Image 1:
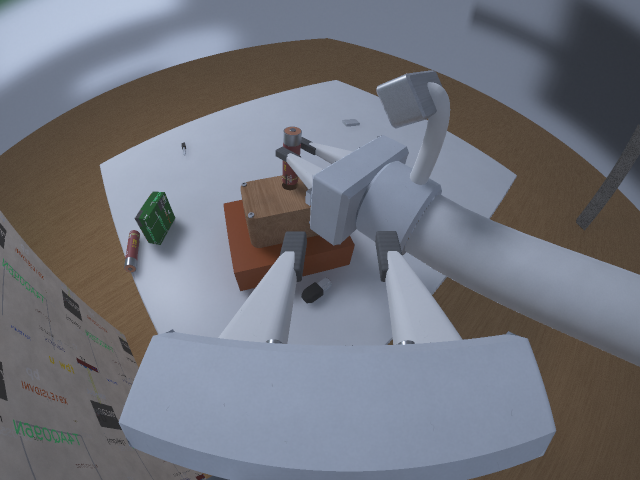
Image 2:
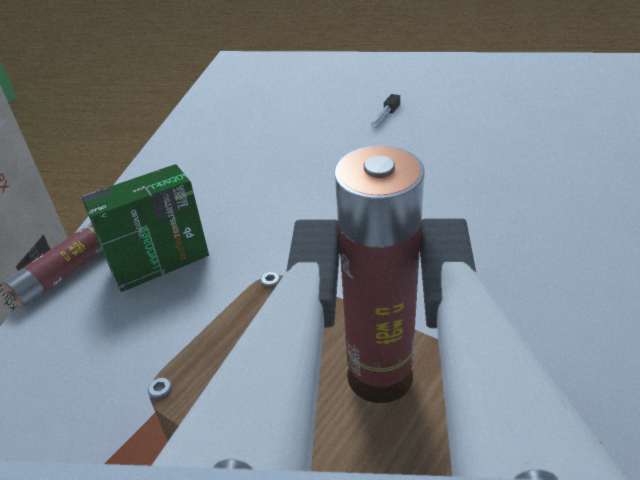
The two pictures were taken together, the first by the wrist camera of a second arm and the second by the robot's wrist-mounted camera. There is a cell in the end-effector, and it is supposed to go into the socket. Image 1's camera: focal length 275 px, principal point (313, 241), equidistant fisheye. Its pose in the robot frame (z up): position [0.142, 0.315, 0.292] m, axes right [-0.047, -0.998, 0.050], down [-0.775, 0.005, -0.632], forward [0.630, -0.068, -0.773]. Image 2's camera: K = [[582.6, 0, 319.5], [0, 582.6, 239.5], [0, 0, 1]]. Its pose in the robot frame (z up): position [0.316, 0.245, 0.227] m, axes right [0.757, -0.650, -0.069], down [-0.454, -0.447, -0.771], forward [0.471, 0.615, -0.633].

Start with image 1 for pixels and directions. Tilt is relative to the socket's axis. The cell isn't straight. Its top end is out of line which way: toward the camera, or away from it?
toward
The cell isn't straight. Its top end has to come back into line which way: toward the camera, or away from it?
away
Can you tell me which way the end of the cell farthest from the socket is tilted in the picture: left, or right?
Right
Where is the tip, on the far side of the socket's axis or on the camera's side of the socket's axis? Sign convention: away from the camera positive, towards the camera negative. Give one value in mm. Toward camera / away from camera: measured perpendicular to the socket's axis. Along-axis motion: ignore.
0
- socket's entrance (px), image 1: (290, 185)
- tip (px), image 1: (290, 180)
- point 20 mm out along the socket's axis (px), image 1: (290, 171)
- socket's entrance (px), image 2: (379, 375)
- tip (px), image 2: (379, 359)
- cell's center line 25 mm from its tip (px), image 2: (379, 299)
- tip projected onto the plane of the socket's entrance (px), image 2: (379, 375)
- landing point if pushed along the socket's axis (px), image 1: (290, 185)
